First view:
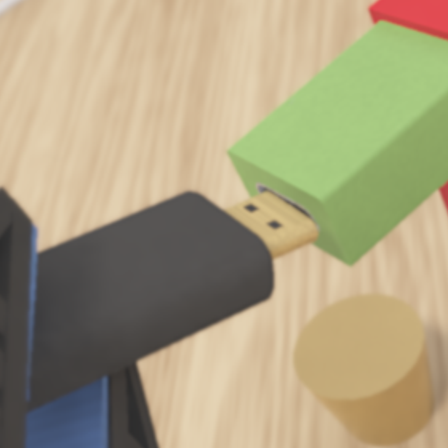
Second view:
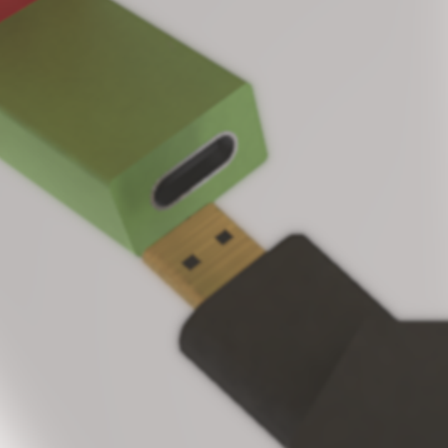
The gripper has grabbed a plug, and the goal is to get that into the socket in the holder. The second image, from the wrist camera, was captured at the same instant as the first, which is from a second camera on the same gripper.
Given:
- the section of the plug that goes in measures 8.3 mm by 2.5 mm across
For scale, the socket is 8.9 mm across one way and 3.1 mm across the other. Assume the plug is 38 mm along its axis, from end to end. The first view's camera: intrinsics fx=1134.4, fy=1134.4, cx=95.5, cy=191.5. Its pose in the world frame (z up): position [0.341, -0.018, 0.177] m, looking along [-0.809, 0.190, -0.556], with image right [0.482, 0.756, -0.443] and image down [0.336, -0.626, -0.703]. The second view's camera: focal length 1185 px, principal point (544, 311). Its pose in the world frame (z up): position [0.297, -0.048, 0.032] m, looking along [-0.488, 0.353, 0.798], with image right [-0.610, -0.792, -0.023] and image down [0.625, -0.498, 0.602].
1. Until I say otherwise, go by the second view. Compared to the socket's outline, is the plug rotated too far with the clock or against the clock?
with
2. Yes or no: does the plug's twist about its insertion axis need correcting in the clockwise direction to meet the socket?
No
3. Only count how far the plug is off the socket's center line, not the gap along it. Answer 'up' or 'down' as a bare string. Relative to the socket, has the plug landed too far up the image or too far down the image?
down
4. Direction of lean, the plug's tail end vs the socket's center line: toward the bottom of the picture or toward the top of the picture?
Down
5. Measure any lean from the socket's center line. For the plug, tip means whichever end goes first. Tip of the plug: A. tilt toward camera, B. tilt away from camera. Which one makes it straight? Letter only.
B
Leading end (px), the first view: (291, 215)
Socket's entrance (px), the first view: (286, 207)
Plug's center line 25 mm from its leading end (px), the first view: (59, 316)
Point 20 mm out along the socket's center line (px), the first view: (135, 338)
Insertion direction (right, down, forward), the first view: [0.76, -0.63, 0.19]
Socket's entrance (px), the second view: (194, 170)
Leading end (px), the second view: (177, 230)
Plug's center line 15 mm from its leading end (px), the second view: (308, 351)
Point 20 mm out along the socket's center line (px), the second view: (371, 287)
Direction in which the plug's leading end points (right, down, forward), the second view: [-0.74, -0.67, 0.05]
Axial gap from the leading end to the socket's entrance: 1.7 mm
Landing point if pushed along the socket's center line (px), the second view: (163, 220)
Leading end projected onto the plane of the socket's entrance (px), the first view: (305, 203)
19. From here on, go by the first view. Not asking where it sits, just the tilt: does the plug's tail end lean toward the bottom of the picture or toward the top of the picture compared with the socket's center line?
Up
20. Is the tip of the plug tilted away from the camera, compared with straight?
Yes
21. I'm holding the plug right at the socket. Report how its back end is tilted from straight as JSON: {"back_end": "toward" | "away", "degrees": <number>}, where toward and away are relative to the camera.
{"back_end": "toward", "degrees": 13}
